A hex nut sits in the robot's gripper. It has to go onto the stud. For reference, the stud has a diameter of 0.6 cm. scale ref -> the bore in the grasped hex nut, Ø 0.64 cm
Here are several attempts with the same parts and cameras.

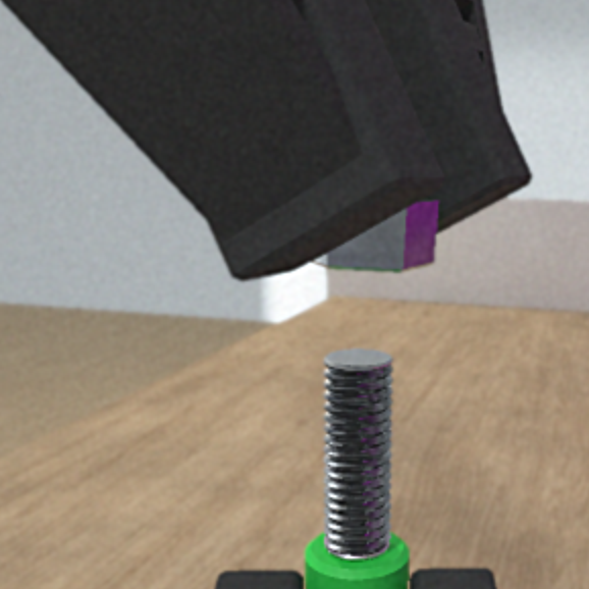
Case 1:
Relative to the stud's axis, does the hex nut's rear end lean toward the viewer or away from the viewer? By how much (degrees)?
0°
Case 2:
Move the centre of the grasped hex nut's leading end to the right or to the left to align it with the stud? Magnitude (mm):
0 mm
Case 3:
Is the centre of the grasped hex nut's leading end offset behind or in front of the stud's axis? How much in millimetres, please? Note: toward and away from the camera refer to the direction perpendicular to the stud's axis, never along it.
in front, 1 mm

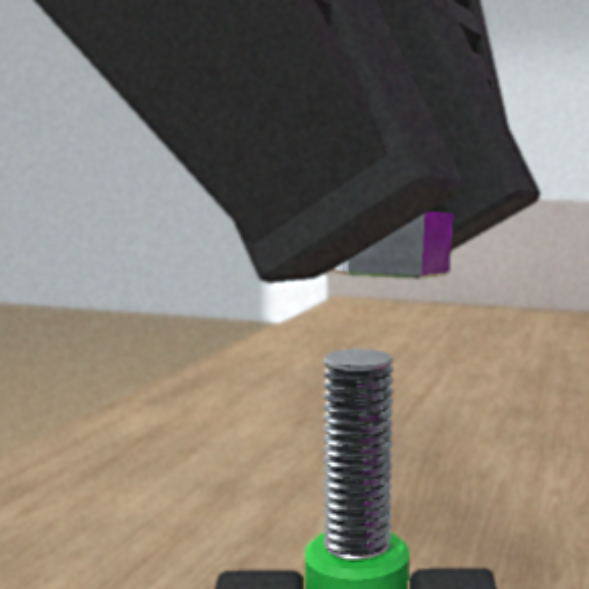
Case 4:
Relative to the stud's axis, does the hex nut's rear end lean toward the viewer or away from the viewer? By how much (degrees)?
away, 4°
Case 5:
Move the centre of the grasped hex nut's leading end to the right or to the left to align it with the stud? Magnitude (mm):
left, 2 mm
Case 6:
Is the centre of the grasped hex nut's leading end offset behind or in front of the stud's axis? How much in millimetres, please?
behind, 1 mm

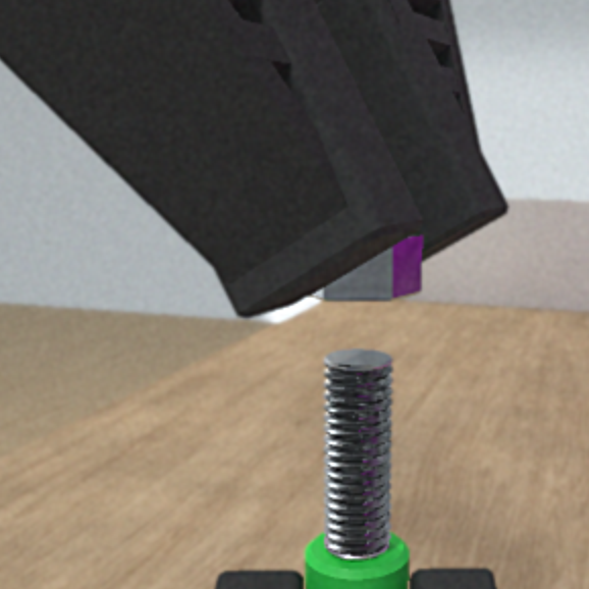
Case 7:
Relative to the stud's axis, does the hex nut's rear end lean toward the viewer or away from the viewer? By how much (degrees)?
away, 3°
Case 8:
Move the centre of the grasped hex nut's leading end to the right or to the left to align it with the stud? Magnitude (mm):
0 mm
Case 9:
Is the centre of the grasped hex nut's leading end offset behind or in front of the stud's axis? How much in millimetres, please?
behind, 4 mm

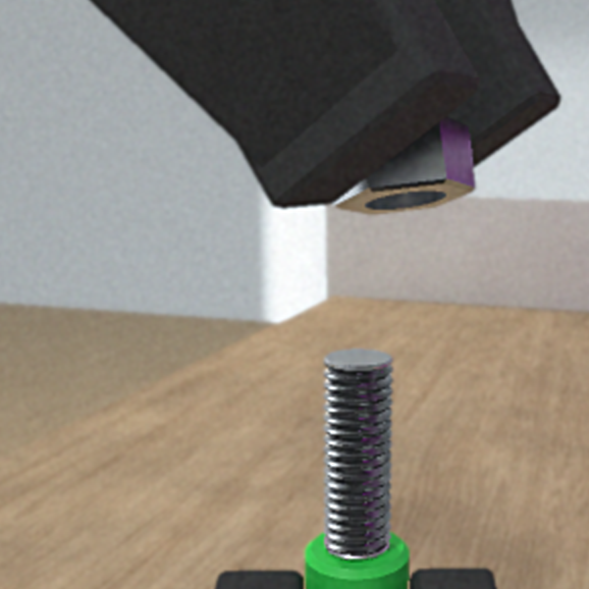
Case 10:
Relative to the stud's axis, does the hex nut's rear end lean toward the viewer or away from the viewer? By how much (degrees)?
away, 15°
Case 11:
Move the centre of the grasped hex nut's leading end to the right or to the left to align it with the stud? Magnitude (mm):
left, 4 mm
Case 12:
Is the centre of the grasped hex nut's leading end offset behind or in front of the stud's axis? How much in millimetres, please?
in front, 2 mm

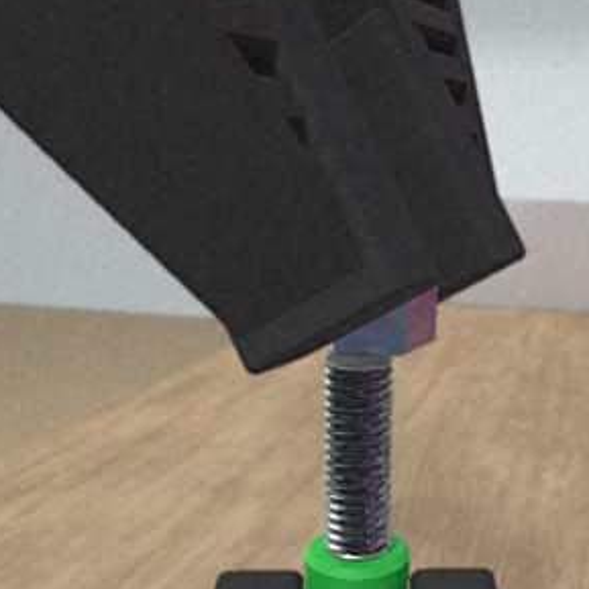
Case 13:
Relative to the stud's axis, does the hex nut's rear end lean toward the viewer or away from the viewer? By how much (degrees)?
0°
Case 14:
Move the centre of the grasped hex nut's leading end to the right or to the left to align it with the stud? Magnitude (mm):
left, 1 mm
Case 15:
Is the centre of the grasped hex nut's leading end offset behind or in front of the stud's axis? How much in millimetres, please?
behind, 1 mm

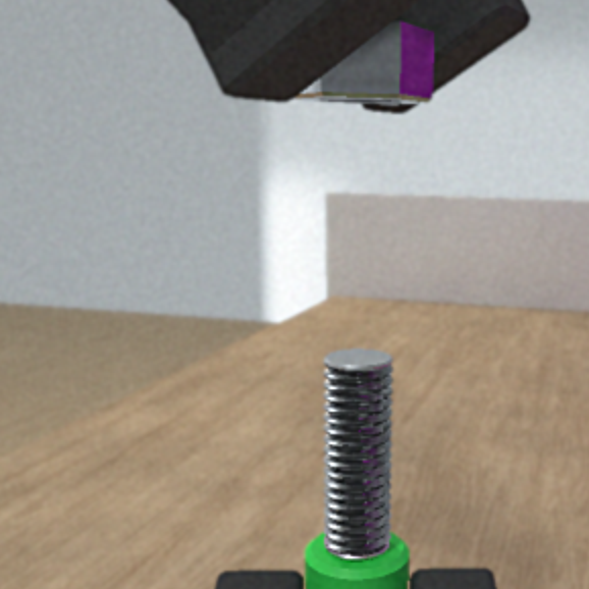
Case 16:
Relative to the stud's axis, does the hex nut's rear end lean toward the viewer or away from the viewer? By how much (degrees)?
0°
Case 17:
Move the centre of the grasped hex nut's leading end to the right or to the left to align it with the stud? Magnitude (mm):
0 mm
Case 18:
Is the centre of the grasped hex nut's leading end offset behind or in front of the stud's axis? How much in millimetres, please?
0 mm

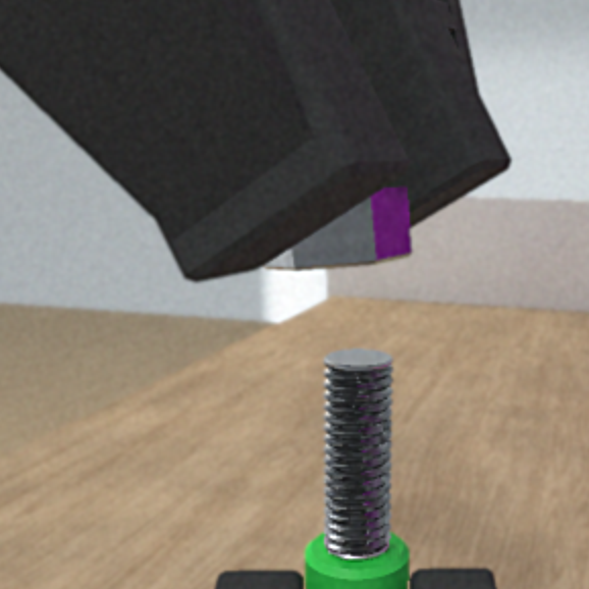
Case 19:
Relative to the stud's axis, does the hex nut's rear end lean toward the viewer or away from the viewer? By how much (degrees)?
away, 4°
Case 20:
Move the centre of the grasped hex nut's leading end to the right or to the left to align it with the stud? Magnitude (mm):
right, 2 mm
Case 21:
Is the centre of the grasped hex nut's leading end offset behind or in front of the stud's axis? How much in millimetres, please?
in front, 6 mm

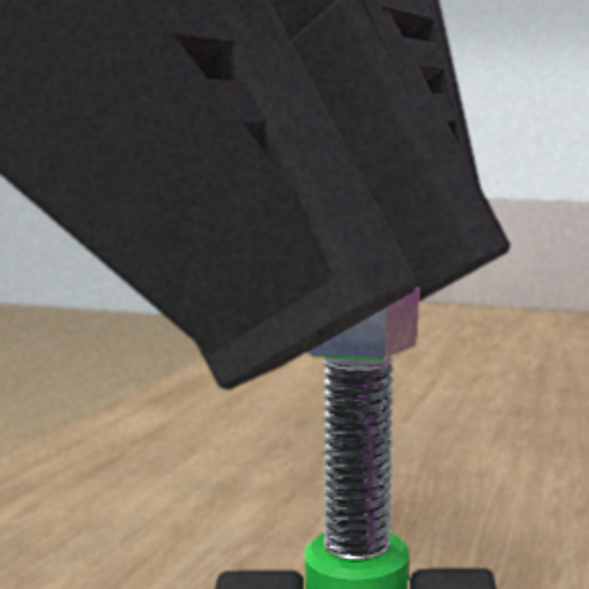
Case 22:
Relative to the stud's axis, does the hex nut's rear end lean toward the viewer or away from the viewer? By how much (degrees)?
away, 2°
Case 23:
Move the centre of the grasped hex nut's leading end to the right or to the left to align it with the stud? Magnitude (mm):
right, 1 mm
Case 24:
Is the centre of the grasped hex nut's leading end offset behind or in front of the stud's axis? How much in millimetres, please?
in front, 2 mm
